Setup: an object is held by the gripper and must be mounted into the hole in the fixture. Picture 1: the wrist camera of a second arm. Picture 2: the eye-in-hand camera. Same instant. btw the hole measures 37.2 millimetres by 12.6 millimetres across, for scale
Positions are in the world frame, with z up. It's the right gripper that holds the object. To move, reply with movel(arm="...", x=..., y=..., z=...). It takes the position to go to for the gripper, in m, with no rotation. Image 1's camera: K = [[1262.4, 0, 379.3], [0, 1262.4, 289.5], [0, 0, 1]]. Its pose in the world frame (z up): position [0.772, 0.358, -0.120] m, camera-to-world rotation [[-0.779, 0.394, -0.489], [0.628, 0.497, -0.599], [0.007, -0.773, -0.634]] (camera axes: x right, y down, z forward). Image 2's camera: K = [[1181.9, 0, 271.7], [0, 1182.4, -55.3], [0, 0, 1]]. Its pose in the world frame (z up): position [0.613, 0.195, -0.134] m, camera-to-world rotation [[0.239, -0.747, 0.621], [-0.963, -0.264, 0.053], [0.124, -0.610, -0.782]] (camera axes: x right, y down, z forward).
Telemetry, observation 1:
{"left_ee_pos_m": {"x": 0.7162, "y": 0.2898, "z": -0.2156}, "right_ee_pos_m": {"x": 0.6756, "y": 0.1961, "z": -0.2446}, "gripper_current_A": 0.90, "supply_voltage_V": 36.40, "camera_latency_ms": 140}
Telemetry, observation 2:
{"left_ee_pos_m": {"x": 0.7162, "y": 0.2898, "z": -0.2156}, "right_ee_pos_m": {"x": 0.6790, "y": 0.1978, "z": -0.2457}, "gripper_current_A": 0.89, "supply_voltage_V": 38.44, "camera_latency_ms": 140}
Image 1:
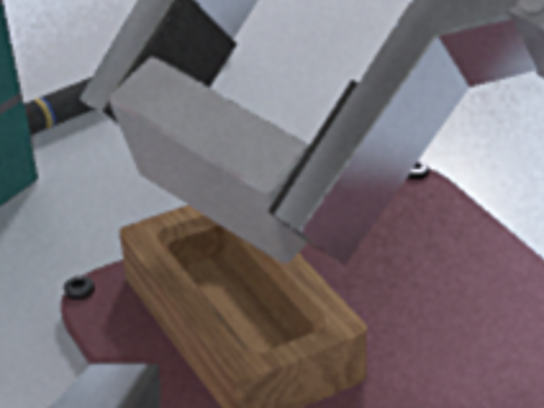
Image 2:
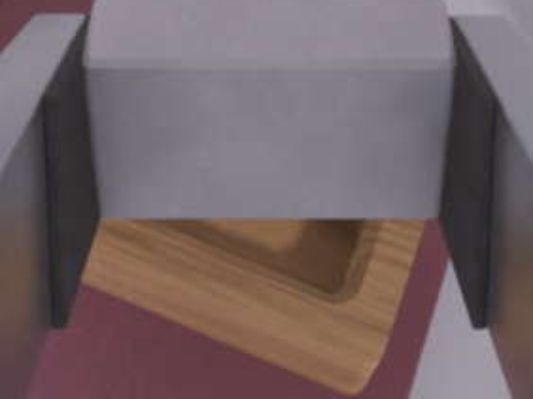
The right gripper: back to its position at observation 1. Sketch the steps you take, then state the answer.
Now at {"x": 0.6790, "y": 0.1978, "z": -0.2457}
Move by {"x": -0.0034, "y": -0.0017, "z": 0.0011}
x: 0.6790 - 0.0034 = 0.6756
y: 0.1978 - 0.0017 = 0.1961
z: -0.2457 + 0.0011 = -0.2446
So: movel(arm="right", x=0.6756, y=0.1961, z=-0.2446)

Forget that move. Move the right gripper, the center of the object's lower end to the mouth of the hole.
movel(arm="right", x=0.6830, y=0.2042, z=-0.2581)
